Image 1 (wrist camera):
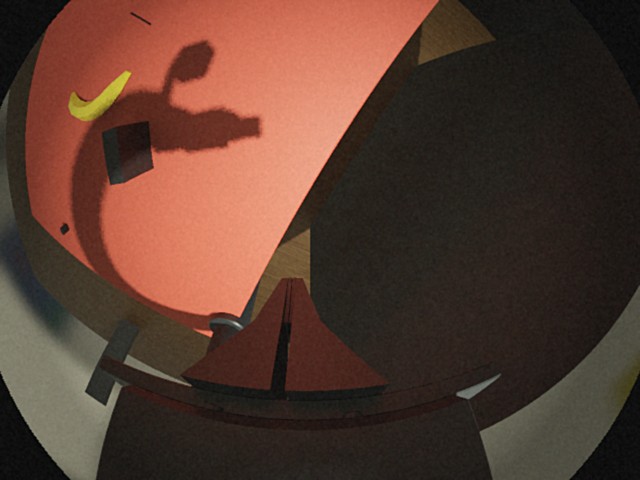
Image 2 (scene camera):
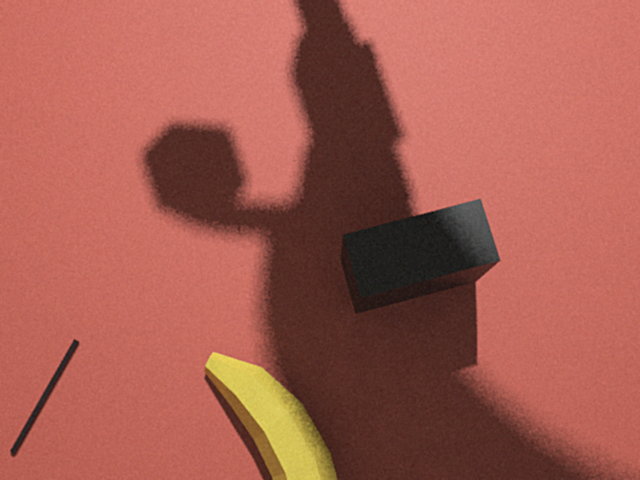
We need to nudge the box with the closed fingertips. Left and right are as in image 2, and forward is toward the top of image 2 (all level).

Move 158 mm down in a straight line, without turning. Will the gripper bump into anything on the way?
No
